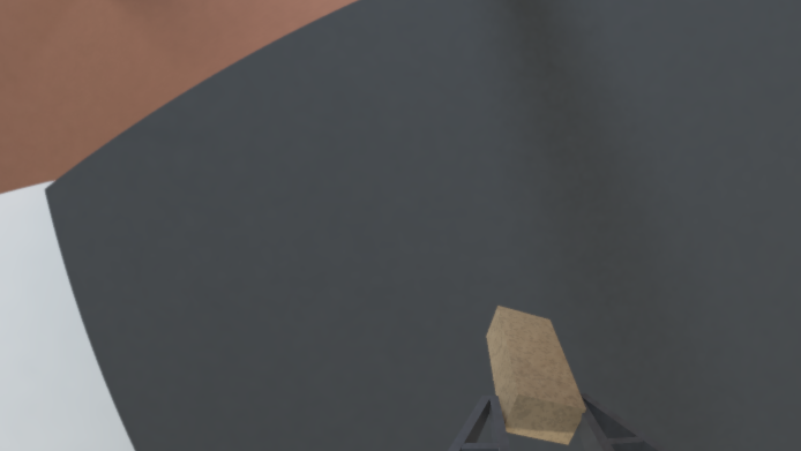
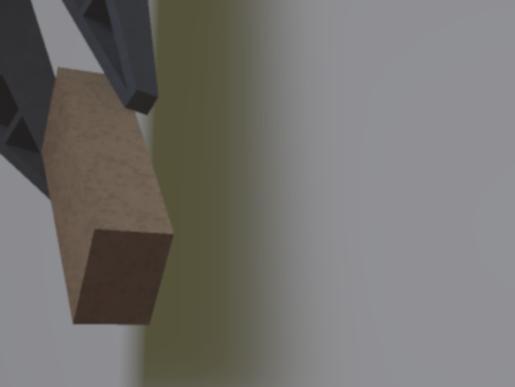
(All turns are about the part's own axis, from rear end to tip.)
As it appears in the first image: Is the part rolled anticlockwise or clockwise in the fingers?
clockwise
